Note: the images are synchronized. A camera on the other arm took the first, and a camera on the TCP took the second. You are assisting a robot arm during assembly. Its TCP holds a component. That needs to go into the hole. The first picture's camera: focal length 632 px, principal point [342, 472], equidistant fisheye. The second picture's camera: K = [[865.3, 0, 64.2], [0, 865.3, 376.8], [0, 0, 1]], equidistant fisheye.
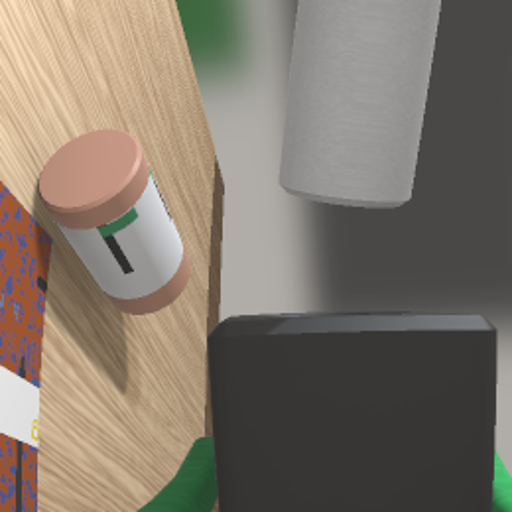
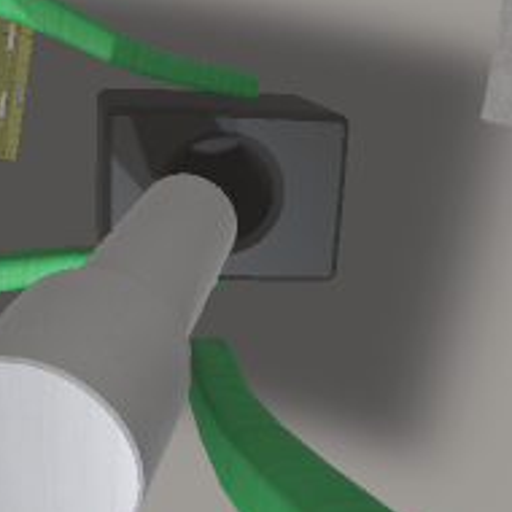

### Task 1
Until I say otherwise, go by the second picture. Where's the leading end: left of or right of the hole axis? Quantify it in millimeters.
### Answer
left, 10.1 mm
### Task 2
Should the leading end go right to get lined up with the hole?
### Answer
yes
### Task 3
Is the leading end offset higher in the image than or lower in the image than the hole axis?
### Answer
lower
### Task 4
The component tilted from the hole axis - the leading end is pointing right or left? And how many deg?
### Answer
right, 20 degrees
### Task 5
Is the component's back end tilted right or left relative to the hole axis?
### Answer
left
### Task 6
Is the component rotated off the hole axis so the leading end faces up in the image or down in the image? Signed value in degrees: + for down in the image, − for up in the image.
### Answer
-5
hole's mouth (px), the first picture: [327, 314]
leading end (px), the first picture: [343, 195]
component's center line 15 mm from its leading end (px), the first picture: [356, 99]
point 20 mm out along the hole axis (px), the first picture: [324, 196]
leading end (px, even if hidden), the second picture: [187, 221]
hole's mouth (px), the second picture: [222, 193]
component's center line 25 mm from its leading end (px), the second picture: [157, 267]
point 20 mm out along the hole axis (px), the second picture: [240, 215]
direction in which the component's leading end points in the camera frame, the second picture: [0.33, -0.48, 0.81]
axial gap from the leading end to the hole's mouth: 18.4 mm
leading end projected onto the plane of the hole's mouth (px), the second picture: [176, 200]
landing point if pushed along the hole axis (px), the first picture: [346, 314]
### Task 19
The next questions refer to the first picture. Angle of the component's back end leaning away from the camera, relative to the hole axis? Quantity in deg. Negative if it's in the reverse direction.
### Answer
-19
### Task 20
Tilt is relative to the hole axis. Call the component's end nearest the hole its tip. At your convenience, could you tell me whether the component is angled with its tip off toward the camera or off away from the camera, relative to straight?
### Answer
Away
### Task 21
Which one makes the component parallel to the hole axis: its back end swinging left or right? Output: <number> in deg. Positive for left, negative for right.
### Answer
+8
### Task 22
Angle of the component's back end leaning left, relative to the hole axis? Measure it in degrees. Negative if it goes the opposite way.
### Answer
-8
